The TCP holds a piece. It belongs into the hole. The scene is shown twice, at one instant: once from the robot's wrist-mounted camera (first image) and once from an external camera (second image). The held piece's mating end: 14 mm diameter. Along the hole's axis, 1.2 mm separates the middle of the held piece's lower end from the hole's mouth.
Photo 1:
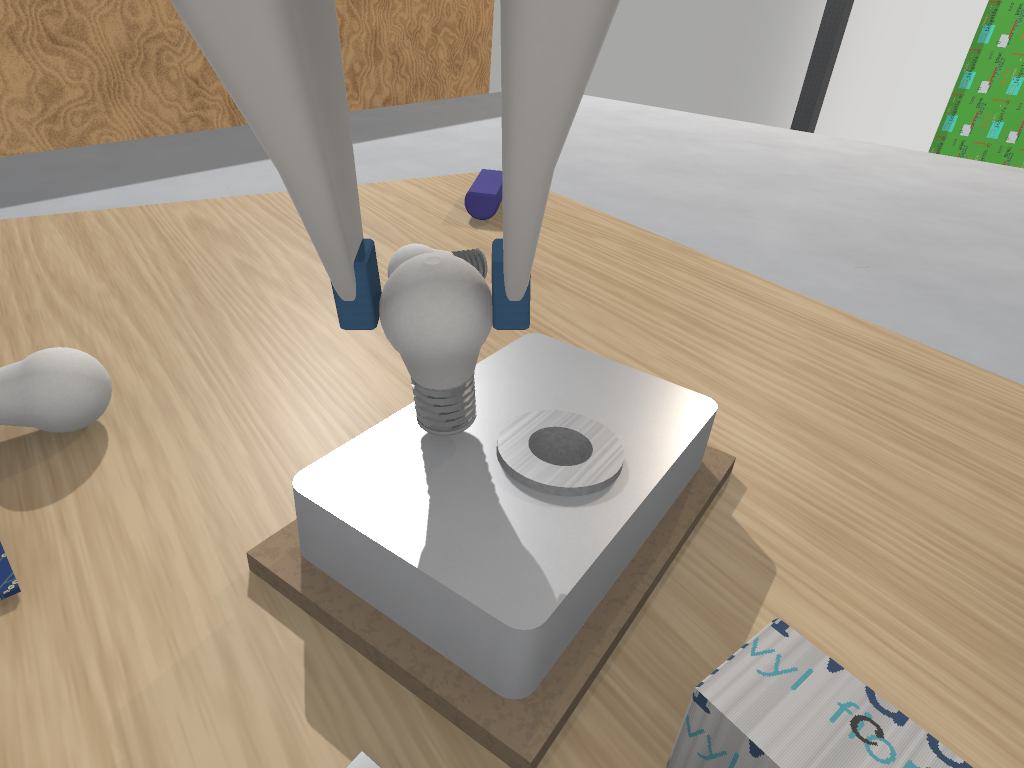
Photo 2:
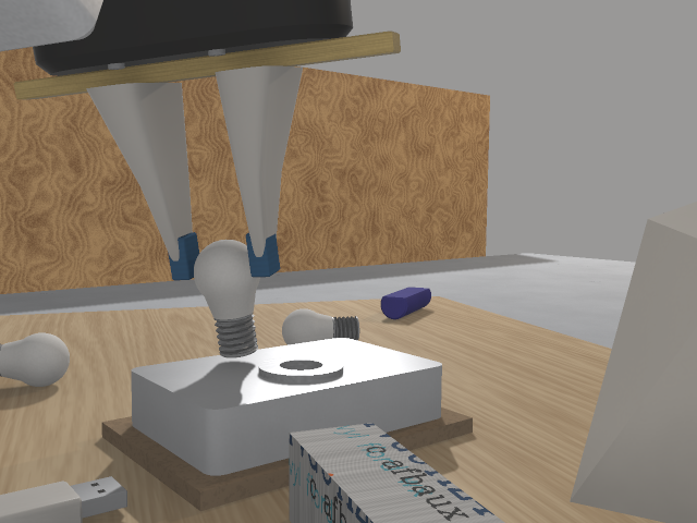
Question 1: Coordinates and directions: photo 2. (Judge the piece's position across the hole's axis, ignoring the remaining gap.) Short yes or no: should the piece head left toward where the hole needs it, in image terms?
No
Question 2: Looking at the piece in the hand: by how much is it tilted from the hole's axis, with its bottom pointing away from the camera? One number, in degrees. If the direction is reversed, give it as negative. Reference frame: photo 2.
6
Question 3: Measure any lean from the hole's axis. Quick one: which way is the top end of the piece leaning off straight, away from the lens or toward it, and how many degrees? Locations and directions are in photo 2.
Toward the lens, 6°
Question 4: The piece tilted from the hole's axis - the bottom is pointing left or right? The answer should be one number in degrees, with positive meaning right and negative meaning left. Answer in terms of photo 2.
7
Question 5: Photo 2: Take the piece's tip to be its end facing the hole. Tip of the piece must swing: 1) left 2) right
1
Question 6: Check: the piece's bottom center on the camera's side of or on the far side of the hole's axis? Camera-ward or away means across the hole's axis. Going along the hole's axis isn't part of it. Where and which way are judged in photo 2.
Far side
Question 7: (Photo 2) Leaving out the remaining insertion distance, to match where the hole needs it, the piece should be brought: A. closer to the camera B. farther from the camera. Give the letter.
A
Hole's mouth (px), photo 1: (560, 445)
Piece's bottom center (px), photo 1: (446, 416)
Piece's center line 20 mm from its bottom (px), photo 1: (440, 345)
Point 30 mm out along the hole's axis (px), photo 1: (578, 324)
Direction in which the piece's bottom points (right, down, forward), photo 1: [0.00, 0.77, 0.64]
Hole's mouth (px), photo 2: (301, 364)
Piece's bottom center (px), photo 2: (239, 351)
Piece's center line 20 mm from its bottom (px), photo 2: (231, 296)
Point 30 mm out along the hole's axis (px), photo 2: (301, 275)
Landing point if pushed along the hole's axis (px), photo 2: (239, 354)
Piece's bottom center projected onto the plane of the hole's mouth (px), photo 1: (446, 420)
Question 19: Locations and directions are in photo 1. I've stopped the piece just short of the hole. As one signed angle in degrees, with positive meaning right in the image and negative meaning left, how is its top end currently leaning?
-4°
